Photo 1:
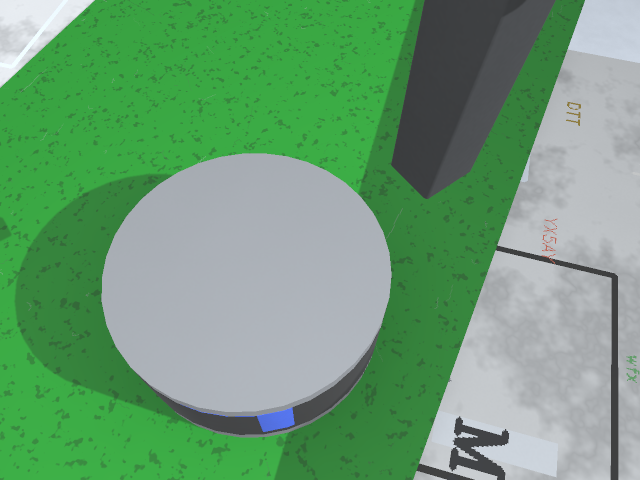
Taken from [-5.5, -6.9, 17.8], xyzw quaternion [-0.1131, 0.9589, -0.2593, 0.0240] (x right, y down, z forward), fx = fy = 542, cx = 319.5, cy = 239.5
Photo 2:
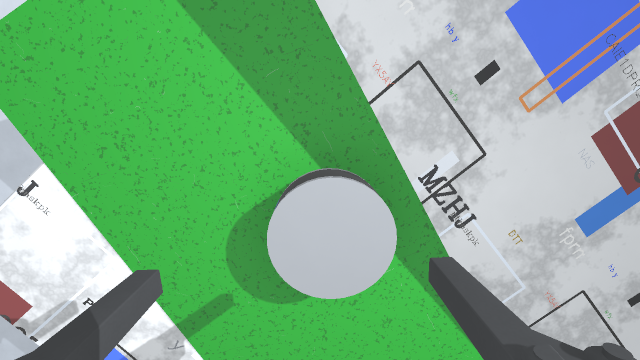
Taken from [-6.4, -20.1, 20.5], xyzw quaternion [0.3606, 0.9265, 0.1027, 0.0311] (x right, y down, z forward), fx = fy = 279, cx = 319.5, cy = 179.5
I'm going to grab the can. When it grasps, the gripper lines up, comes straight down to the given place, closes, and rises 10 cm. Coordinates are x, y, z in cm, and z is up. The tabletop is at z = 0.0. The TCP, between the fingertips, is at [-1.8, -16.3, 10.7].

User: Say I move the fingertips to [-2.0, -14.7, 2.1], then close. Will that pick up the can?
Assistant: Yes.

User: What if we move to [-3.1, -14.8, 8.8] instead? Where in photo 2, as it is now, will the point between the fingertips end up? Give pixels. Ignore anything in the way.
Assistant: [341, 257]
